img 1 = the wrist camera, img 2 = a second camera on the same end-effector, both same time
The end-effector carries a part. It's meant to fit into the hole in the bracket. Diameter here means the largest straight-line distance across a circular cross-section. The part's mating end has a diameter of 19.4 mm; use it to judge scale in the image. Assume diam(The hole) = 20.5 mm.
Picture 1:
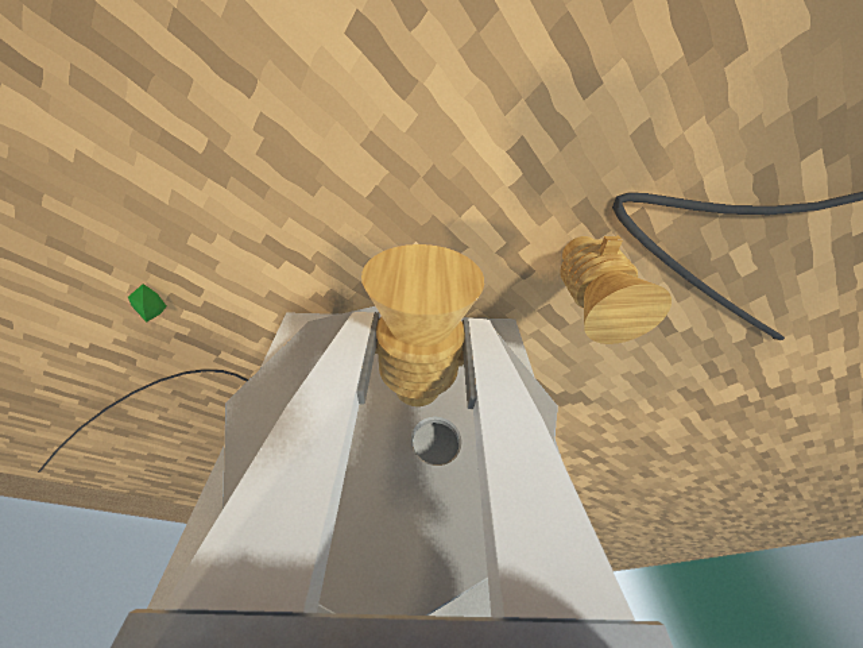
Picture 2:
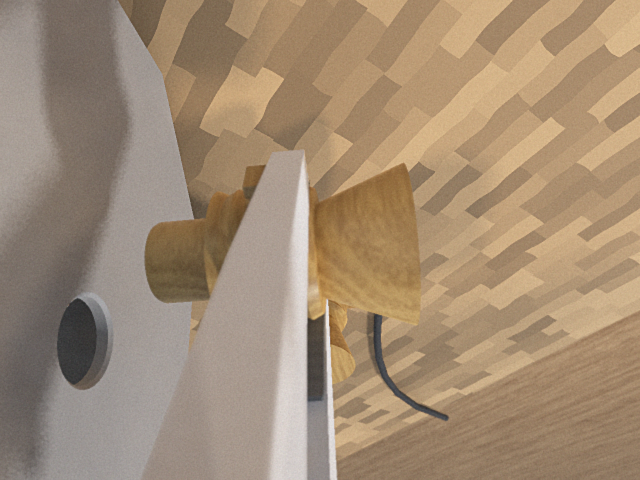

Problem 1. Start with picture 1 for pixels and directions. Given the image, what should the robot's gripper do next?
Shift the part 10.4 mm to the right and 13.7 mm nearer to the camera. Then slide it straight in.
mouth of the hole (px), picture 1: (436, 439)
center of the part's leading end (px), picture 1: (417, 388)
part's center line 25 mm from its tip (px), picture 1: (419, 348)
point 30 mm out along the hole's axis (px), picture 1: (442, 402)
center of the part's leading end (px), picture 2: (162, 262)
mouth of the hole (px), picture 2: (88, 340)
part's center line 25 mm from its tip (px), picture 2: (265, 254)
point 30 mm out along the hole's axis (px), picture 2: (213, 333)
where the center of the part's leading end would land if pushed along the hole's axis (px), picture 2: (93, 267)
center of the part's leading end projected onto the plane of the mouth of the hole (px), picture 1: (416, 409)
